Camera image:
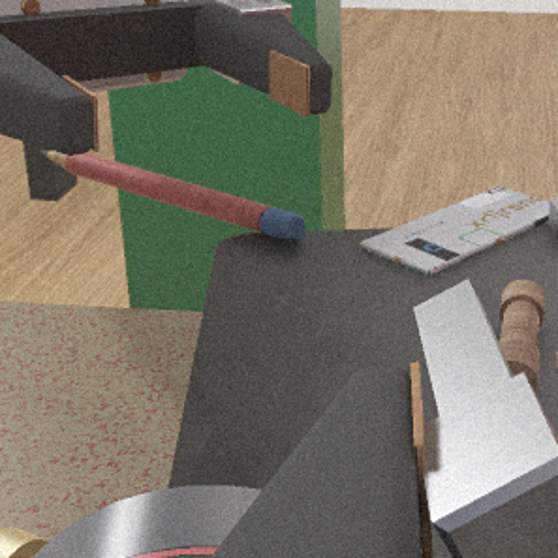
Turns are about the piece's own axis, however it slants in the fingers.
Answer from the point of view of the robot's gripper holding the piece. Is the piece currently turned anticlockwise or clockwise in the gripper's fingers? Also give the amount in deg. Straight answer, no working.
23° anticlockwise
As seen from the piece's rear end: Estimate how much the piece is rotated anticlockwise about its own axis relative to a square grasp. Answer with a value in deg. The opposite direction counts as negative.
+23
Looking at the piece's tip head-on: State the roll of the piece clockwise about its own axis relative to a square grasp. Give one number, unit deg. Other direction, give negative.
+23
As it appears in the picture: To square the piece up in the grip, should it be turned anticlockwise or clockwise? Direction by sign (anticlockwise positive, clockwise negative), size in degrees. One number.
-23
